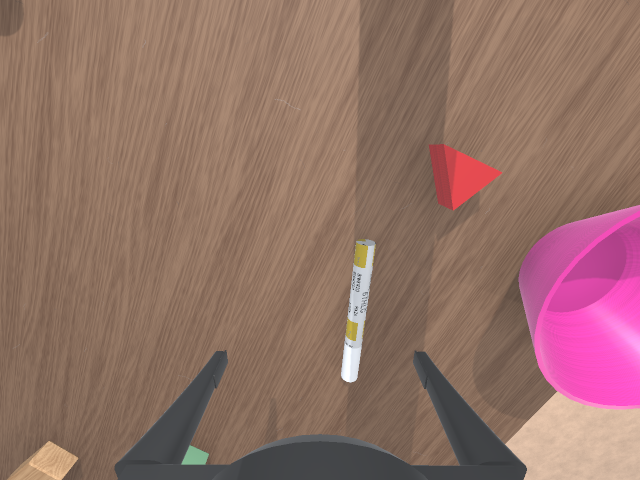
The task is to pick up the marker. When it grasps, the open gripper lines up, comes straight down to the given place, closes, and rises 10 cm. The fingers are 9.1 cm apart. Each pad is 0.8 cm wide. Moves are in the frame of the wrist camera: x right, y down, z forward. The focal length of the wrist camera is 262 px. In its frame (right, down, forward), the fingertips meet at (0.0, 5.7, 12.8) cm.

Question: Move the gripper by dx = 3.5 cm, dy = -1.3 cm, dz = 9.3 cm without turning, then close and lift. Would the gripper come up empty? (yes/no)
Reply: yes

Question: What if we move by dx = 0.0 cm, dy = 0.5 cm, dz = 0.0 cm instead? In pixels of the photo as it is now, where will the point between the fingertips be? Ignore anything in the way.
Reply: (320, 367)

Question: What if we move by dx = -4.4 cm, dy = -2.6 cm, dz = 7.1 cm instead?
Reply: (262, 280)
